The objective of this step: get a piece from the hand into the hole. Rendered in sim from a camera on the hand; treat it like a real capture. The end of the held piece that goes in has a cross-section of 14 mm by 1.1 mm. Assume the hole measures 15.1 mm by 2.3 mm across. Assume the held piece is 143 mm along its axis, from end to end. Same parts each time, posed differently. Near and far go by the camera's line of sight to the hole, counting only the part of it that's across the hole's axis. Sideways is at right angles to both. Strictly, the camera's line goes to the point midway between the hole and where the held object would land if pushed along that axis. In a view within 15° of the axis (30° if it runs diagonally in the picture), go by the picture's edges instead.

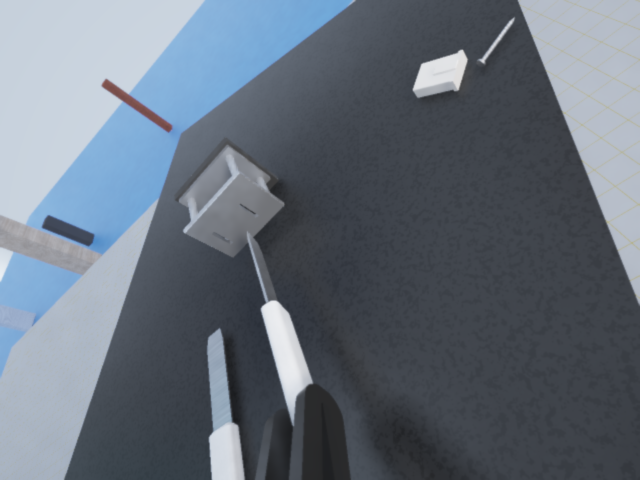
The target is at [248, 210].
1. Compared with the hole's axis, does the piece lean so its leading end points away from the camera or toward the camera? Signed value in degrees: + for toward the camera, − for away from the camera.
-2

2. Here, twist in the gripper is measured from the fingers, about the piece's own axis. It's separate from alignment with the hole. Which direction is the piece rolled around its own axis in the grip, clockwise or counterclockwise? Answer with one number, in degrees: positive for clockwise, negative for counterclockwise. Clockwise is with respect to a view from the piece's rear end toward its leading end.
17

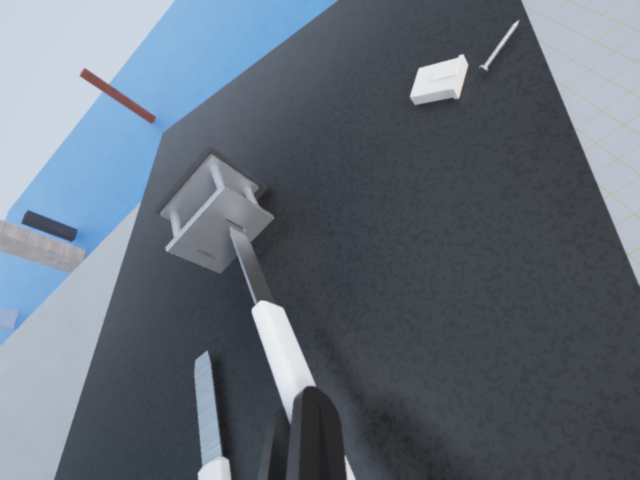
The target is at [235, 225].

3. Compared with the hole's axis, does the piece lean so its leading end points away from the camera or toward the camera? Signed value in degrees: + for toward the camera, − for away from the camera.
0

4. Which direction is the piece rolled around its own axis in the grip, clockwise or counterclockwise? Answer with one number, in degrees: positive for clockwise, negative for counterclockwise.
0

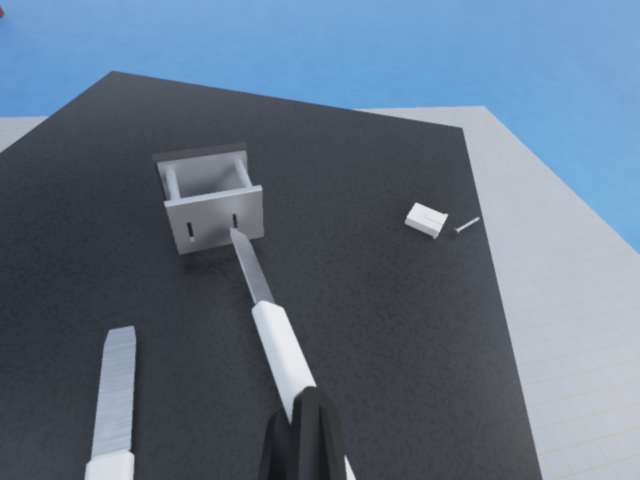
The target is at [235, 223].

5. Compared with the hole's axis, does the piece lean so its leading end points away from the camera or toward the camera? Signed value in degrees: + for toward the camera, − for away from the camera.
-7

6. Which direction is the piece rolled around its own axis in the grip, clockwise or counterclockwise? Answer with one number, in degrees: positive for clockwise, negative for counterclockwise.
0

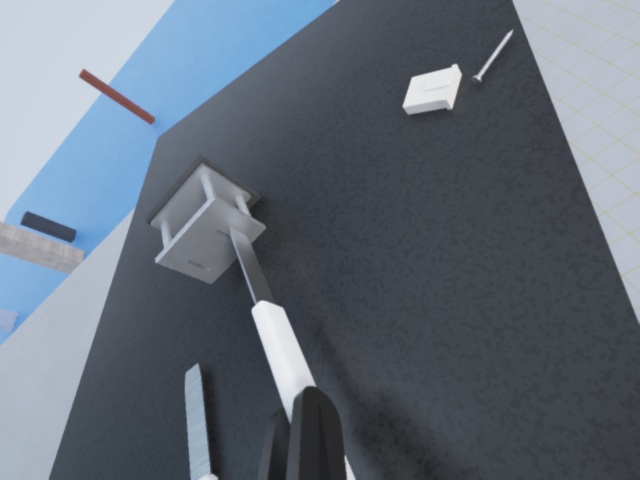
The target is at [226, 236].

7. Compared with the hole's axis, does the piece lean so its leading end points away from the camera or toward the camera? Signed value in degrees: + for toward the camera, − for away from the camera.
0

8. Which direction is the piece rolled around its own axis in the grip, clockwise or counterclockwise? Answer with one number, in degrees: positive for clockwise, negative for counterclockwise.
0

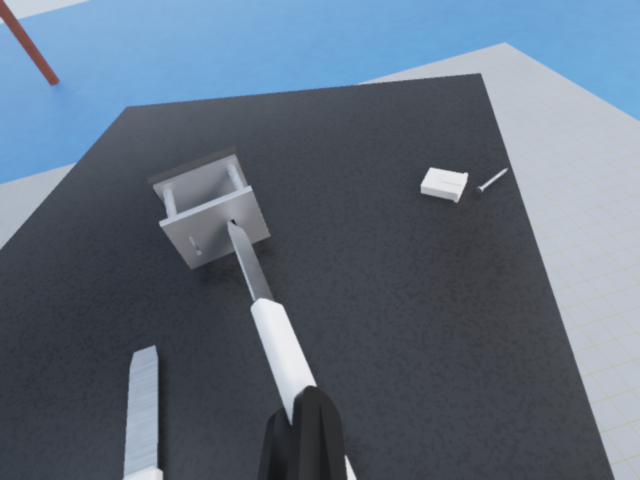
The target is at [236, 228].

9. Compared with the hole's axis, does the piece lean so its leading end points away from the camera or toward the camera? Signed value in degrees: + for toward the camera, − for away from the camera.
0

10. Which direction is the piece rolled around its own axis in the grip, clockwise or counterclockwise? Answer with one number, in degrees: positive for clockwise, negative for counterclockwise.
0

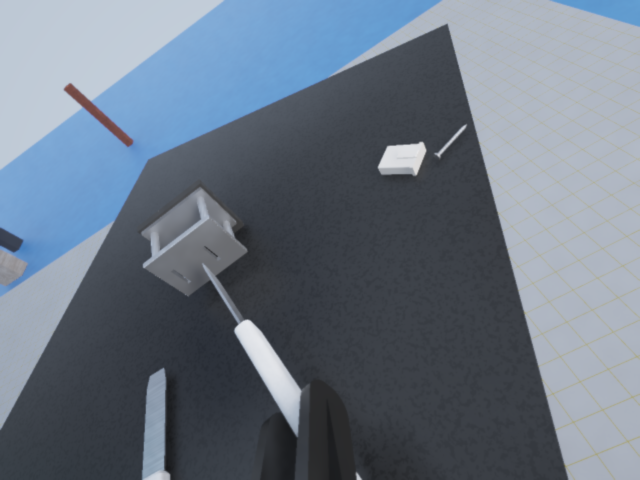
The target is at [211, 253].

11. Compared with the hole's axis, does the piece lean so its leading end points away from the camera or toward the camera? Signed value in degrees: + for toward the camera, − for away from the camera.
-6

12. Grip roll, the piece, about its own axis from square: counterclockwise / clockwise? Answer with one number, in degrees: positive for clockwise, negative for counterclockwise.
20

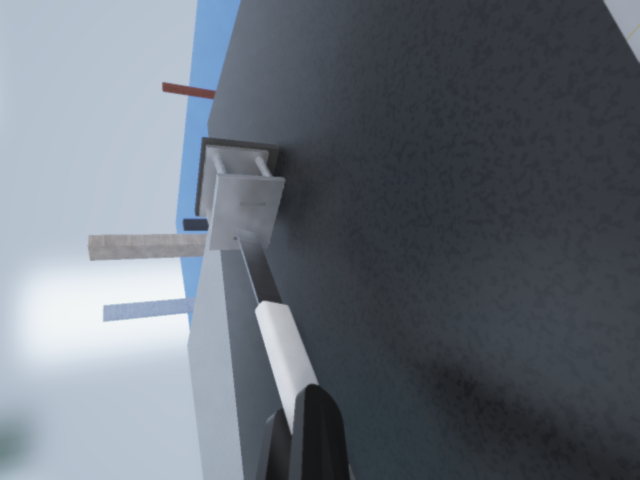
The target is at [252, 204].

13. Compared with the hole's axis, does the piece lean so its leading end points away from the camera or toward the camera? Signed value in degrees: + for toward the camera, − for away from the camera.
-1

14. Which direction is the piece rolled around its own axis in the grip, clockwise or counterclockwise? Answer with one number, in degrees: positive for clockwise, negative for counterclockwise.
-13

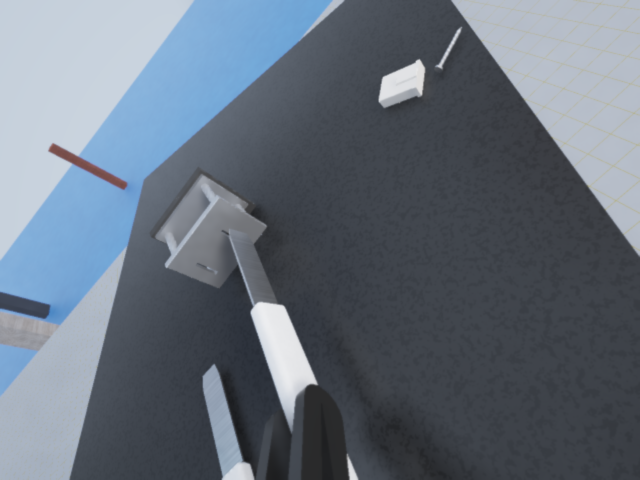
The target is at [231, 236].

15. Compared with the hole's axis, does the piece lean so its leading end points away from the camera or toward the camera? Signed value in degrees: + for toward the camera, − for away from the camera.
5

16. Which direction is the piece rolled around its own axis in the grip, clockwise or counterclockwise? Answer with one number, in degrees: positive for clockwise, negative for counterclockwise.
-13
